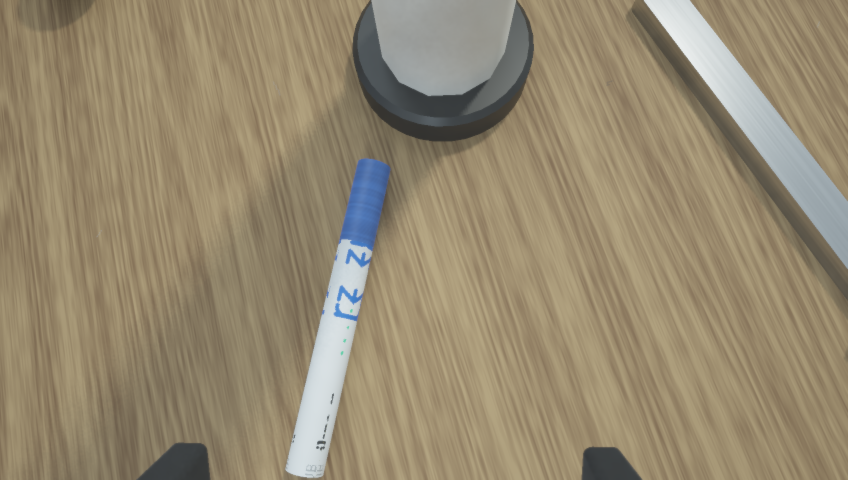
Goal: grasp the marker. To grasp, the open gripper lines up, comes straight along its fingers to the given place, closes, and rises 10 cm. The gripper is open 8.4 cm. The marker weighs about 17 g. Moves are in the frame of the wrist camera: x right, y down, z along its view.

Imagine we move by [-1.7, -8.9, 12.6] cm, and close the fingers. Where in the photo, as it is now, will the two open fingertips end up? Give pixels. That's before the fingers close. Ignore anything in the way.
[287, 164] and [462, 163]

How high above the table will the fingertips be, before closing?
1.2 cm

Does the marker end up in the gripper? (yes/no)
yes

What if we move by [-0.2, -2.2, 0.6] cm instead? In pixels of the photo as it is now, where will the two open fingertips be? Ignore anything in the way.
[212, 367] and [566, 369]

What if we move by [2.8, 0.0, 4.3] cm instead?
[358, 407] and [628, 409]

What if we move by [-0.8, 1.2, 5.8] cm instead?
[258, 426] and [503, 429]

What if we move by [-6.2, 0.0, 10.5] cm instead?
[172, 359] and [362, 360]

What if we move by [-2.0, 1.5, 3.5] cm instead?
[192, 468] and [475, 471]

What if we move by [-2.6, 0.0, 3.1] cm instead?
[166, 421] and [455, 424]

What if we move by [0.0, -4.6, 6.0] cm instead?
[284, 257] and [526, 257]

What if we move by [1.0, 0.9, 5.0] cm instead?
[306, 427] and [563, 430]
